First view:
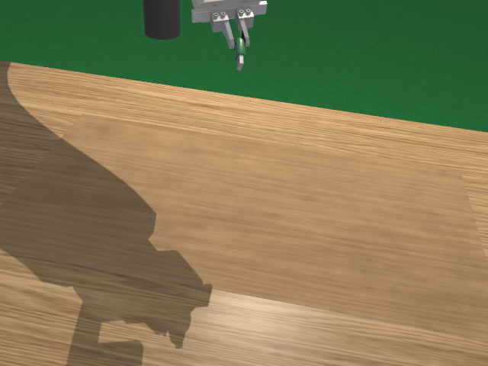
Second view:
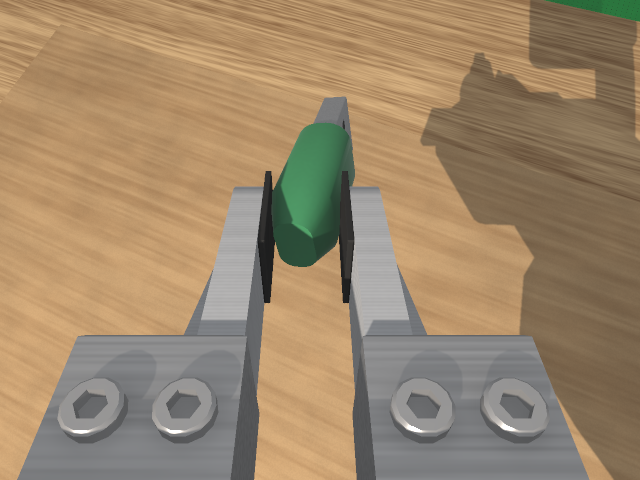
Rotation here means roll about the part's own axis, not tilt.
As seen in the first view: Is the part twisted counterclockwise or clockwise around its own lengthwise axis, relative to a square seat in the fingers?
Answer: clockwise
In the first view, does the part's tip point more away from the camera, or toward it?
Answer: toward
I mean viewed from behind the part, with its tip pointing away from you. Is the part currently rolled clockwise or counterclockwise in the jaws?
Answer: counterclockwise
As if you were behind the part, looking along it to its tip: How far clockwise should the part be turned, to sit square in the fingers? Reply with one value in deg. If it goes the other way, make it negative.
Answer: 10
